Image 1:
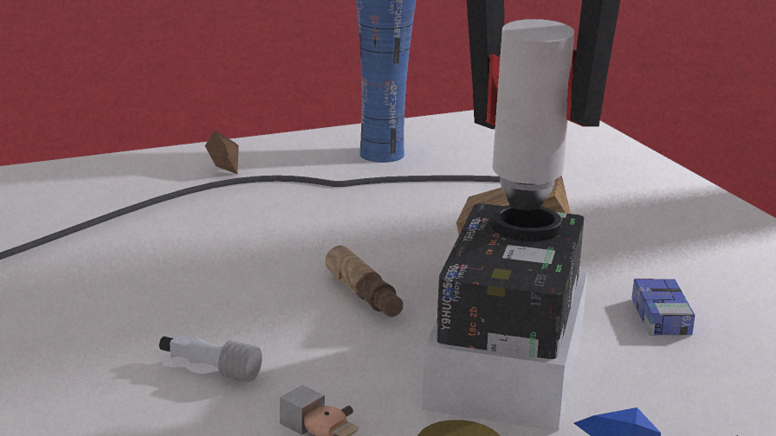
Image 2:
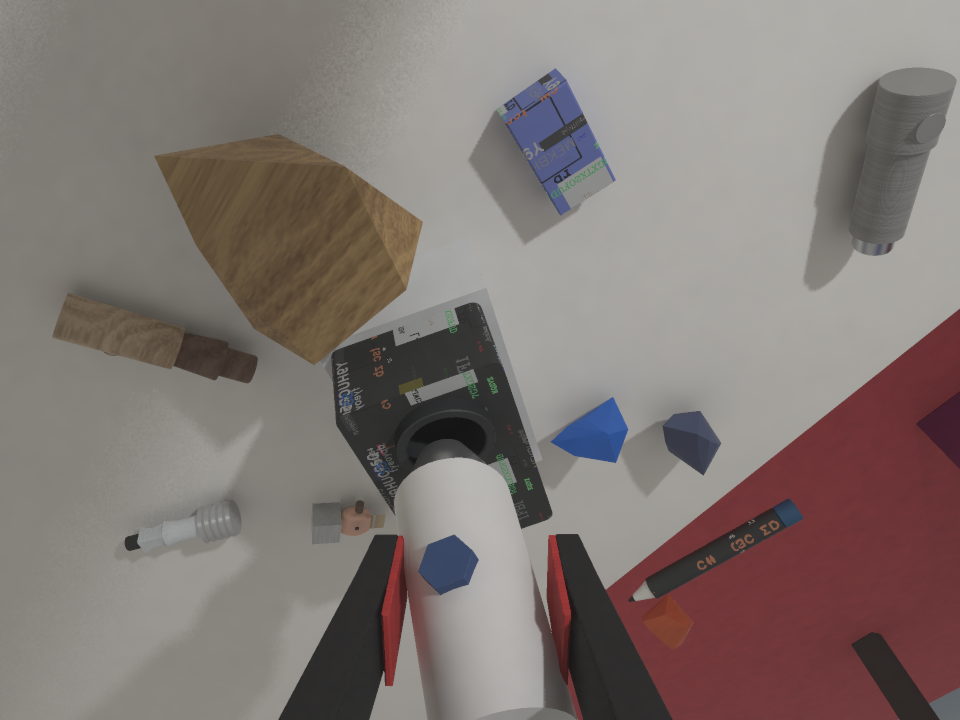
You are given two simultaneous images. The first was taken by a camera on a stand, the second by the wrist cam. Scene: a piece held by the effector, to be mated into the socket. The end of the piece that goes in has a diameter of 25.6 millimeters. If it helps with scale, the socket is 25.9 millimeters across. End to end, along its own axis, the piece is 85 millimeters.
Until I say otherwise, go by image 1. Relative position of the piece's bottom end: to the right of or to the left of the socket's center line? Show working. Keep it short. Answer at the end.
Tip at [525, 204], socket at [527, 216]
Gap along the axis ≈ 5.2 mm
Pushed straight in, it lands at [524, 214]
Its miss has a component of 2.8 px to the left
Scale that way ≈ 2.1 px/mm
Offset = 2.8 / 2.1 = 1.3 mm
Answer: Left
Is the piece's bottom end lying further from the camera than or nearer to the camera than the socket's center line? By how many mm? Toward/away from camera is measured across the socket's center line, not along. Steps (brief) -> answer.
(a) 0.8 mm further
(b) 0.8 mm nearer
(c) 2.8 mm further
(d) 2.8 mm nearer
Image 1: tip at [525, 204], socket at [527, 216]
Image 2: tip at [442, 455], socket at [447, 446]
Let g be the gap along the axis, d the offset away from image 1's camera, and s the offset to the right in image 1
s ≈ -1.3 mm
In image 1 it looks 5.9 mm out along the axis: 0.92 g + 0.39 d = 5.9
In image 2 it looks 2.4 mm out along the axis: 0.76 g - 0.63 d - 0.17 s = 2.4
Solving: g = 5.2 mm, d = 2.8 mm
Answer: c
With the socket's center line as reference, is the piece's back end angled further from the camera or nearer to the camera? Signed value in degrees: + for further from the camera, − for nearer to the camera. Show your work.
If it were straight, the piece would be seen about 68° from end-on
It's seen about 68° from end-on
Its back end leans 68 - 68 = 0°
Answer: 0
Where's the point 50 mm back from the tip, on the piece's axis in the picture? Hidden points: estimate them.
[532, 104]
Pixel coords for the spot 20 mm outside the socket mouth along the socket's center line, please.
[530, 177]
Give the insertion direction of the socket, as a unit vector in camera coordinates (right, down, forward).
[-0.02, 0.92, 0.39]
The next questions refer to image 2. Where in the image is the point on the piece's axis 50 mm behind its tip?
[475, 600]
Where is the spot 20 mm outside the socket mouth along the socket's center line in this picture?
[458, 495]
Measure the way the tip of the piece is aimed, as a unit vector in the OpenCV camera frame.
[-0.21, -0.65, 0.73]
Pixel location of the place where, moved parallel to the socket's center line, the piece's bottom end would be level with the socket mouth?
[440, 443]
